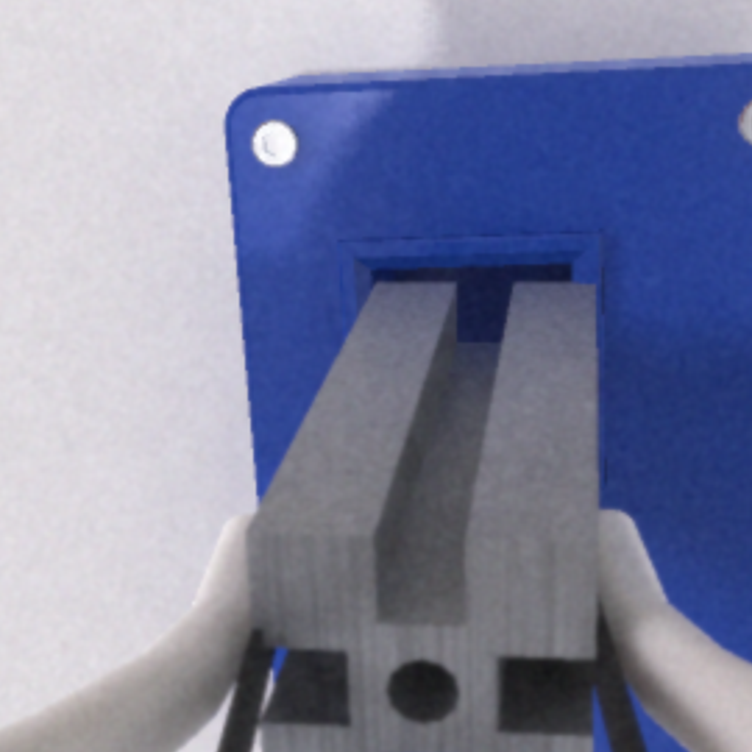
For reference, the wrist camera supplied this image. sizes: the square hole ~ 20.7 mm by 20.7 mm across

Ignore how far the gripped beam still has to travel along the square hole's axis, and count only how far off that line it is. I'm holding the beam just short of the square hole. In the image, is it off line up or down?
up
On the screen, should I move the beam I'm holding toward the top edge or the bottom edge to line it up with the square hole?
bottom
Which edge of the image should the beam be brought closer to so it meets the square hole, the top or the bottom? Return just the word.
bottom
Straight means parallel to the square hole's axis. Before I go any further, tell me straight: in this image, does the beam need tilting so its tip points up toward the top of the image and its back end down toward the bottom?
No
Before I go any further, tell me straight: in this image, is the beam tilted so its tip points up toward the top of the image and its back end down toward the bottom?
Yes
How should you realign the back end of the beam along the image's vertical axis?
Tilt it up
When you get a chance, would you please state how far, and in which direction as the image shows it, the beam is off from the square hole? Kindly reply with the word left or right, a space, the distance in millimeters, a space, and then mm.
right 2 mm
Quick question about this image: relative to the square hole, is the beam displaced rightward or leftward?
It's displaced rightward.
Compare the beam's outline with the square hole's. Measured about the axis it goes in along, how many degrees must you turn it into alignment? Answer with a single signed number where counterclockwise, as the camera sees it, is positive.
+2 degrees
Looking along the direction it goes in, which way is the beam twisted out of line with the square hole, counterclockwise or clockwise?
It's twisted 2° clockwise out of line.
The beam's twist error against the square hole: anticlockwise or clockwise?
The twist error is clockwise.
